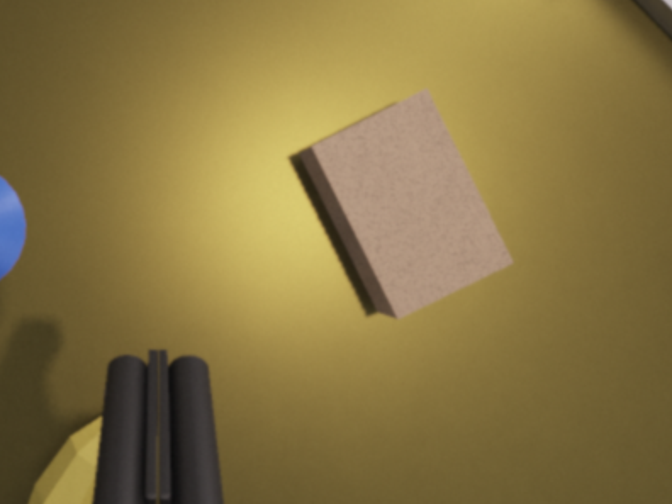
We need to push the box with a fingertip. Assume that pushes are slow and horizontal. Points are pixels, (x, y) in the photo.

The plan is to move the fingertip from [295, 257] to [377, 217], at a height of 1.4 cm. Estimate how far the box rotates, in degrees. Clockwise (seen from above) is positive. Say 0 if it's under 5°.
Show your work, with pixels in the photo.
In the photo, it goes mostly right.
The center of mass is at [401, 205].
The push's line passes through the center of mass.
Pushing right, through the center of mass, slides it with almost no turn.
Answer: 0
